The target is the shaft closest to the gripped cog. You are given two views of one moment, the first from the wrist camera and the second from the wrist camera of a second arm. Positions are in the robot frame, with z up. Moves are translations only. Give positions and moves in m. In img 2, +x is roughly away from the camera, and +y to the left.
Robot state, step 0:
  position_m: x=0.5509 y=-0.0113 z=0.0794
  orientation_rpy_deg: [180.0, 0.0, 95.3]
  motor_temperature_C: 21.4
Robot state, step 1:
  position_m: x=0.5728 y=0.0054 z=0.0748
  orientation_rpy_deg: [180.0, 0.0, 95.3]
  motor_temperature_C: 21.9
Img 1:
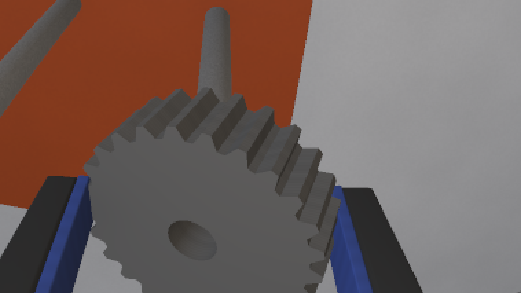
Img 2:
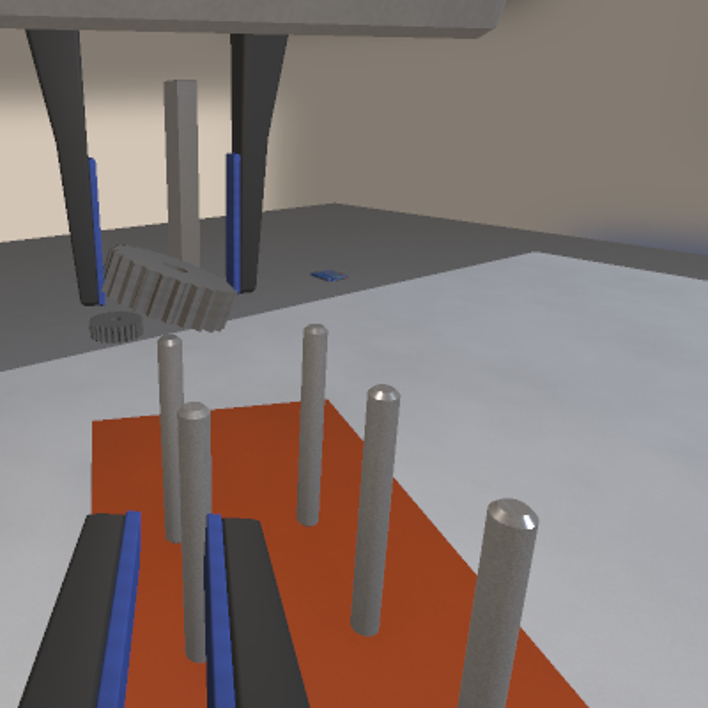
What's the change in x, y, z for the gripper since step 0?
x=0.0219 y=0.0167 z=-0.0046

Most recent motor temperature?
21.9 C

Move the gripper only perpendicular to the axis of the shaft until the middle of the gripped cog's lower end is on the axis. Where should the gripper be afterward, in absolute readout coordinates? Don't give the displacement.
x=0.5722 y=0.0040 z=0.0748

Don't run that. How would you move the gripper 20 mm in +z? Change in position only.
x=0.0000 y=0.0000 z=0.0200
